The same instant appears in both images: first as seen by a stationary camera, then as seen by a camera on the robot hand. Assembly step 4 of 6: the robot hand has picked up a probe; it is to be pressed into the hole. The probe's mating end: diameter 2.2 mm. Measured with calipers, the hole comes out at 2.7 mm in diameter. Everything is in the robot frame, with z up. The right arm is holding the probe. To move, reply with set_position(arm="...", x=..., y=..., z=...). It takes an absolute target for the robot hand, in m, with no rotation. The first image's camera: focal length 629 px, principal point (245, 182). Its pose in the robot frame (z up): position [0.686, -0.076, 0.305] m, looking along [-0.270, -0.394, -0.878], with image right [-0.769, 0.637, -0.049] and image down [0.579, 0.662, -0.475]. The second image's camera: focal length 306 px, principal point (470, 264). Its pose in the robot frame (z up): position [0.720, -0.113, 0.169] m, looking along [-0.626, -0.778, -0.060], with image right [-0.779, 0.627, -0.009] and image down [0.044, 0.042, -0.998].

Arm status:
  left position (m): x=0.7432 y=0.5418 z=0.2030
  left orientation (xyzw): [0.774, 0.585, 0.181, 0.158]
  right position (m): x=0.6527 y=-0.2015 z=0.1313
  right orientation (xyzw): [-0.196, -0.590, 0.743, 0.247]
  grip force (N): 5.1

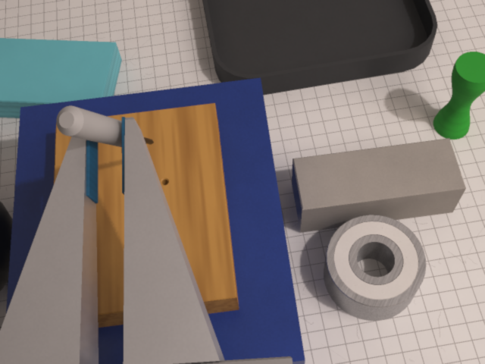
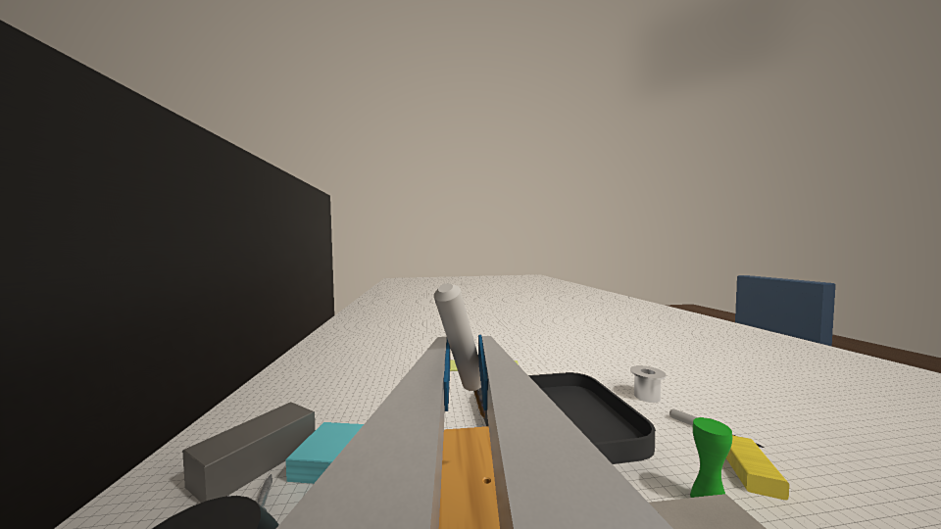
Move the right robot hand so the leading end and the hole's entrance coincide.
set_position(arm="right", x=0.6550, y=-0.1976, z=0.1073)
